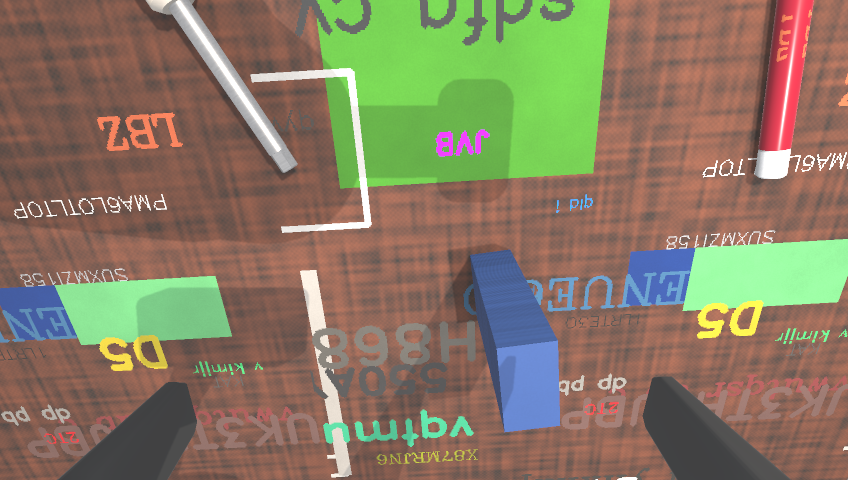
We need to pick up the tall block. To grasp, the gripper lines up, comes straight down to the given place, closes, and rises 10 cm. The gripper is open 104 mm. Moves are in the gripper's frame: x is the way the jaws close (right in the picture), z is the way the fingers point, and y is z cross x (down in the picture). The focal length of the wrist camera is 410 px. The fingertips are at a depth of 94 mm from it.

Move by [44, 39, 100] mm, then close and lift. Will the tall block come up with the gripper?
Yes.
